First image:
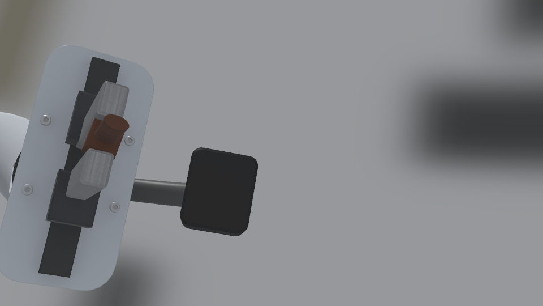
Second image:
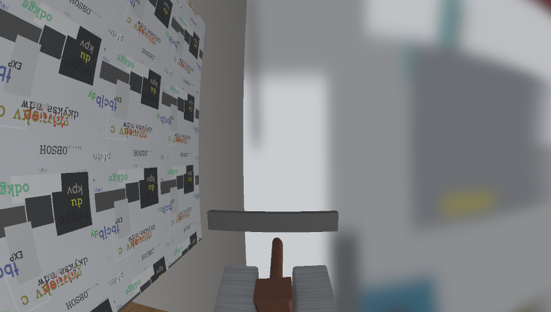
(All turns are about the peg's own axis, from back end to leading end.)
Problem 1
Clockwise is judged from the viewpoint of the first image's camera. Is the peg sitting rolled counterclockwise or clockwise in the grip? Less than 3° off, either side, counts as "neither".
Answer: Clockwise
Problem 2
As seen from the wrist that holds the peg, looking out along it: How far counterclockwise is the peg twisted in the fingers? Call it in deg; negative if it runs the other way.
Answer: 7.7
